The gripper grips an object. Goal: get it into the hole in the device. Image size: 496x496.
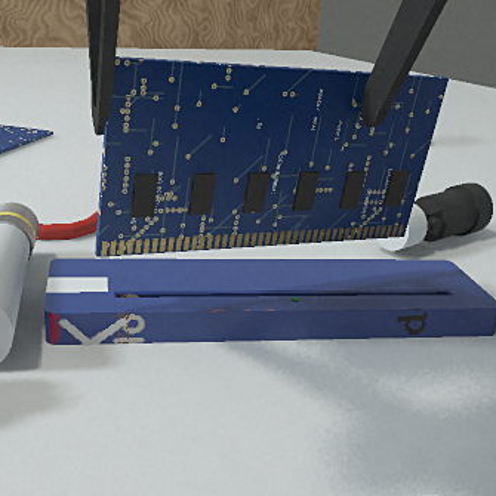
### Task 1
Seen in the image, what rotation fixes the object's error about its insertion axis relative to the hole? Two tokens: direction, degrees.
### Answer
clockwise 17.4
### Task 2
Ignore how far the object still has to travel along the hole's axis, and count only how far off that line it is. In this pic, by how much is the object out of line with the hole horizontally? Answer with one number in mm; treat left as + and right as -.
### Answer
+7.5 mm
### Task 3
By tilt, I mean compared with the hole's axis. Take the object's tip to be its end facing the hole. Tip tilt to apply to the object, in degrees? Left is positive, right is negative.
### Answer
-6.2°
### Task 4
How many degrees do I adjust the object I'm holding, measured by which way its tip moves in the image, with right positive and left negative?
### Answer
6.2°
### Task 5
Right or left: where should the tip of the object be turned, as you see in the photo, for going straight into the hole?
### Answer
right
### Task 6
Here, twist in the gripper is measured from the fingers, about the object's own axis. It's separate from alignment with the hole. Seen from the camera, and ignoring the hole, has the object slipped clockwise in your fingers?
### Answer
No
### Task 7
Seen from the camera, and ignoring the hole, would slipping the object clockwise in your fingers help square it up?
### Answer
Yes
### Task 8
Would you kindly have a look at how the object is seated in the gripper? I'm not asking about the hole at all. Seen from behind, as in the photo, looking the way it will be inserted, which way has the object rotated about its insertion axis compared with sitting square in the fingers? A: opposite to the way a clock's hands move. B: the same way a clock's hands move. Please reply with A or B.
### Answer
A
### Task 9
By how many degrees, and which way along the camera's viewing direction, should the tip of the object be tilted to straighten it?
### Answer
6.5° toward the camera
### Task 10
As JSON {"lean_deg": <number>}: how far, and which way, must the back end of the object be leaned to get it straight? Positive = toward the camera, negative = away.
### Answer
{"lean_deg": -6.5}
